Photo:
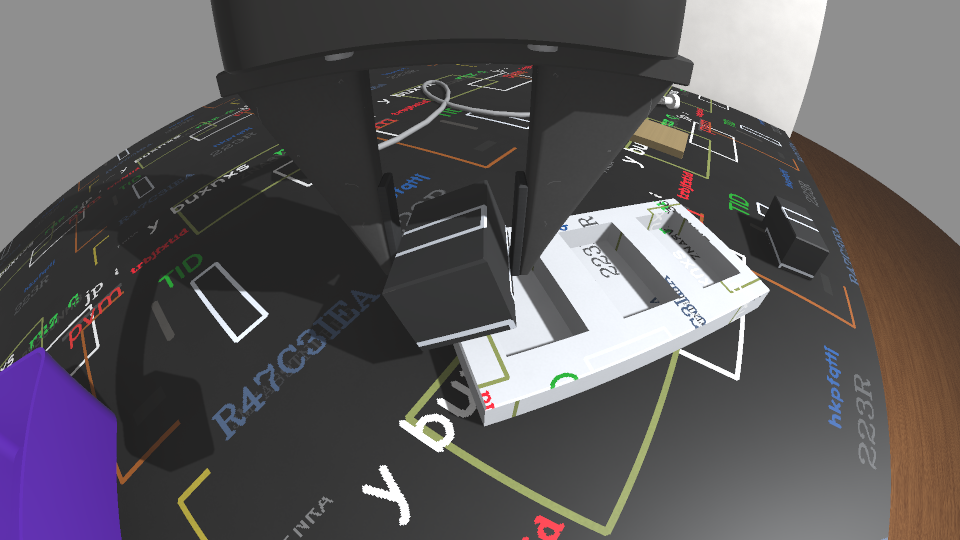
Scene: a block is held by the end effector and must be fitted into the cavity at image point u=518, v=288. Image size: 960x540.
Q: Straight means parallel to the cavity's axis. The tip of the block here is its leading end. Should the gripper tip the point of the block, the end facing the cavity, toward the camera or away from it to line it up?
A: Away from it
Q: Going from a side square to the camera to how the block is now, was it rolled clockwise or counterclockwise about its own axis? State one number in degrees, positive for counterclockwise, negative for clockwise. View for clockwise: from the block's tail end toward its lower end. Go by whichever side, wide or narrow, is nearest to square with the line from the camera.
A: -18
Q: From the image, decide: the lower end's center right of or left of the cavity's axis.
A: left
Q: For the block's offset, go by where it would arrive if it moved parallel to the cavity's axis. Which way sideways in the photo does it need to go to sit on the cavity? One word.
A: right
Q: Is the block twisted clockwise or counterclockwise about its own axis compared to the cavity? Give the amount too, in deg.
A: 19° clockwise
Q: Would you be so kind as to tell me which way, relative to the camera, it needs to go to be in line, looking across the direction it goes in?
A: Away from the camera
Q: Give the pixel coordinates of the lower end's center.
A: [471, 285]
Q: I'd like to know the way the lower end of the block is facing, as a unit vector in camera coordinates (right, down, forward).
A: [0.36, 0.75, 0.56]
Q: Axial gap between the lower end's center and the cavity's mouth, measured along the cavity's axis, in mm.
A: 10.5 mm
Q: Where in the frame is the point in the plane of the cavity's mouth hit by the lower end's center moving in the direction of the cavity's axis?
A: [471, 307]
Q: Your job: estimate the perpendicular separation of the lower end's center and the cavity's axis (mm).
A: 18.9
